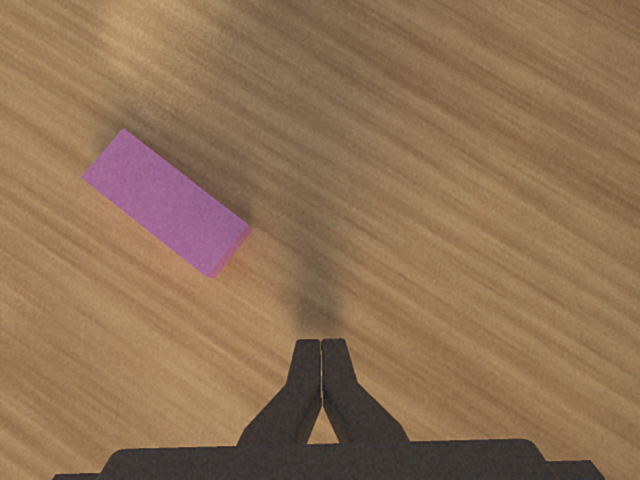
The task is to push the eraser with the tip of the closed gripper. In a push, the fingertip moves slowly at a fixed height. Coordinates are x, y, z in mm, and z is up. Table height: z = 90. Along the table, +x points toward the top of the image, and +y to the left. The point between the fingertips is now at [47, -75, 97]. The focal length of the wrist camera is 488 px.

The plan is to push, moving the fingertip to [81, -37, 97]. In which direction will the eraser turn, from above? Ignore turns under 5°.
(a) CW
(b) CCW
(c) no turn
c

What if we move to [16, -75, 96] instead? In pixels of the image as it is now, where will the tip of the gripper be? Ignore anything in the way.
[320, 444]
